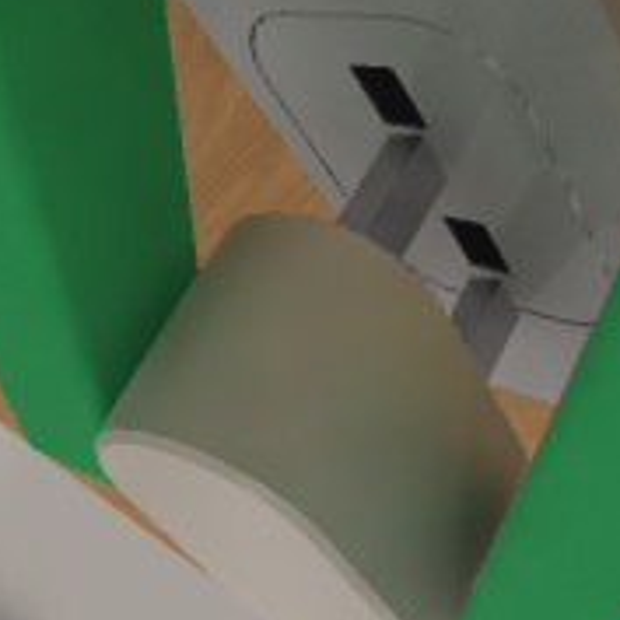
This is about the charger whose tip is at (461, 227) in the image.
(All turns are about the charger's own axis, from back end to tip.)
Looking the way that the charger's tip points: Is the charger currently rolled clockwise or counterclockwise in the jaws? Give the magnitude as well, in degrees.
31° counterclockwise

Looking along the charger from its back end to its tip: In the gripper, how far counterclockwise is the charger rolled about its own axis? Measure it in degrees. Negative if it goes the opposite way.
+31

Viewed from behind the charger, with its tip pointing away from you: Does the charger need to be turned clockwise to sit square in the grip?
Yes
